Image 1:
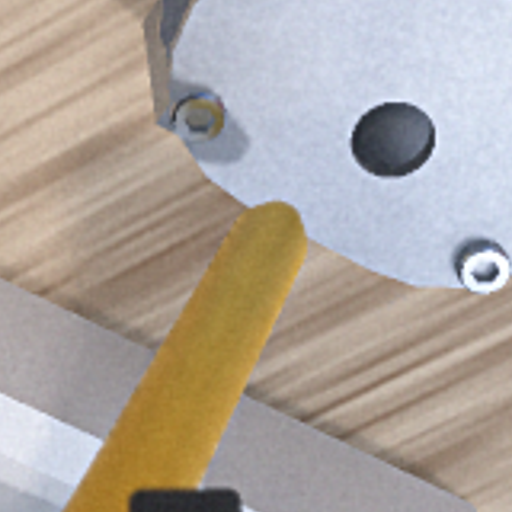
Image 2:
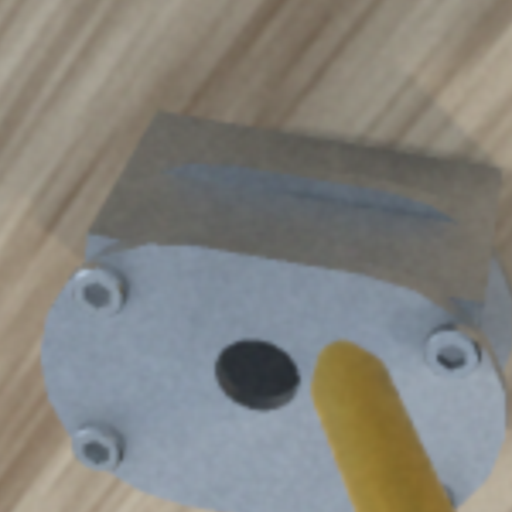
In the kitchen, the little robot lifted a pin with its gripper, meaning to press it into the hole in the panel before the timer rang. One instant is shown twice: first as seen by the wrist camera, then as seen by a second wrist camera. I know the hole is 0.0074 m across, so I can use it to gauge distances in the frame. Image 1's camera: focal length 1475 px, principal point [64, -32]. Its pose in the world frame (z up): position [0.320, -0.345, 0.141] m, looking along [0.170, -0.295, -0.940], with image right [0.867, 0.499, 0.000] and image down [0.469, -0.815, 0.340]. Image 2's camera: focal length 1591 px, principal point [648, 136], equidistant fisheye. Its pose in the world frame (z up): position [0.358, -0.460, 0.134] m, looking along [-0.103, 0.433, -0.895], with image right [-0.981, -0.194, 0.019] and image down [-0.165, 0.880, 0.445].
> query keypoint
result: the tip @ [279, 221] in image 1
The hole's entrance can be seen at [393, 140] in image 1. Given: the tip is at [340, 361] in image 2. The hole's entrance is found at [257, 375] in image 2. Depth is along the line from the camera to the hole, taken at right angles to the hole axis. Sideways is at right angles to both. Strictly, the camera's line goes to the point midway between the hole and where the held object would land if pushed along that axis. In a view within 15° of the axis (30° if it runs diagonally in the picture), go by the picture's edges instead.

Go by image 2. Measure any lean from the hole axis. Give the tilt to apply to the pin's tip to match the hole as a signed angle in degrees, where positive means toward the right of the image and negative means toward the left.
+18°

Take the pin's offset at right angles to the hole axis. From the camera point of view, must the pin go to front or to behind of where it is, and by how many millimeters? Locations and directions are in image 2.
To behind, 9.5 mm

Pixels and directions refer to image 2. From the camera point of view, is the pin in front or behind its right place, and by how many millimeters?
In front, 9.5 mm

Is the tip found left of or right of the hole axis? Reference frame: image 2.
Right

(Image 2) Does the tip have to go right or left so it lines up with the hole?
Left

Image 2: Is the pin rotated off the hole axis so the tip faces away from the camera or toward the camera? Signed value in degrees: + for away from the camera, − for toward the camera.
10

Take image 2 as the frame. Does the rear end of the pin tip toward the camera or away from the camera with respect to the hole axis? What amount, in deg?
Toward, 10 degrees
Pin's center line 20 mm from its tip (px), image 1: [218, 336]
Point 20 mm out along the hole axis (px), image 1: [450, 262]
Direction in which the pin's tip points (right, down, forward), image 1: [0.35, -0.25, 0.90]
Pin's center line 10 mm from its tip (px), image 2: [369, 430]
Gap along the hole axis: 7.7 mm
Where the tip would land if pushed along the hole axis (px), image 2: [354, 307]
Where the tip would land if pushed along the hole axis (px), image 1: [267, 177]
